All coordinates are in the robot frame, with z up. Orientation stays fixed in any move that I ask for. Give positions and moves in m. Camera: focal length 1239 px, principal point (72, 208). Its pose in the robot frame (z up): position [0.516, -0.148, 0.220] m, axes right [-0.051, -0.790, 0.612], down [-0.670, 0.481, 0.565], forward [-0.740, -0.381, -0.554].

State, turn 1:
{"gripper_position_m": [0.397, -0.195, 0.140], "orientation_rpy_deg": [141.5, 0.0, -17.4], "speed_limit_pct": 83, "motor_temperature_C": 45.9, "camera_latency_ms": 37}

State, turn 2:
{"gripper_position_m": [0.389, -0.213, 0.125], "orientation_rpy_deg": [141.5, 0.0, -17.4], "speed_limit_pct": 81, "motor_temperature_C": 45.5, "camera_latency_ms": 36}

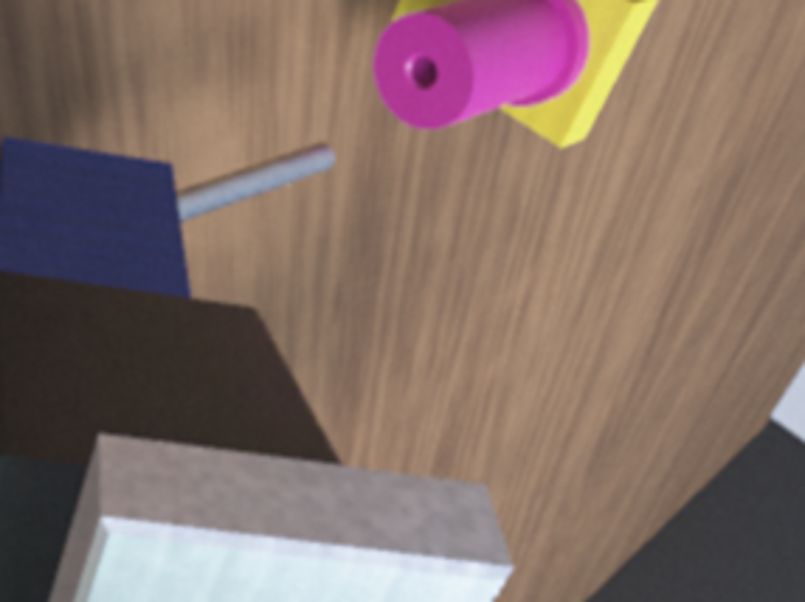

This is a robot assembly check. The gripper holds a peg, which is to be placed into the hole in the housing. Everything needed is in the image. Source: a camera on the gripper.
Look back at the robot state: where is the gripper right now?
[0.389, -0.213, 0.125]
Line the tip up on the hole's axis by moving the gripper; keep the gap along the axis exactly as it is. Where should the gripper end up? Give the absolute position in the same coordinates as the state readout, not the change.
[0.400, -0.216, 0.125]
